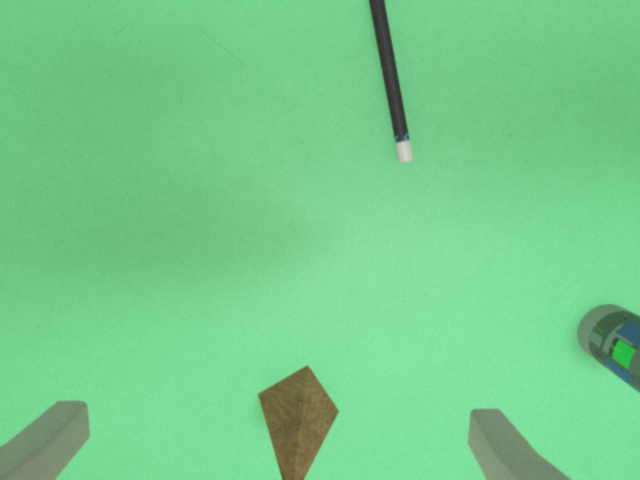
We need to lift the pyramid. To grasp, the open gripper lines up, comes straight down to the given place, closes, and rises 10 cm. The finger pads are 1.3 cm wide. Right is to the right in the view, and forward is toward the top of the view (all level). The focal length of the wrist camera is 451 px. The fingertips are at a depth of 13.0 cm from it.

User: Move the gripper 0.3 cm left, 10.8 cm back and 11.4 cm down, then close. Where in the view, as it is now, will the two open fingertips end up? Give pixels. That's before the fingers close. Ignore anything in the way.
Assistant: [201, 473] and [388, 477]

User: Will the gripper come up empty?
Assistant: No.

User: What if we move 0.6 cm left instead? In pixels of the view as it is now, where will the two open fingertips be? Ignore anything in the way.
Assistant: [66, 420] and [446, 428]

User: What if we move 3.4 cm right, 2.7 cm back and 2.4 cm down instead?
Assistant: [226, 450] and [538, 456]

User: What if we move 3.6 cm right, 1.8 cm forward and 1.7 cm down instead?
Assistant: [224, 337] and [569, 343]

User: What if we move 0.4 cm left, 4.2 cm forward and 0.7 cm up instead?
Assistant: [45, 285] and [474, 293]
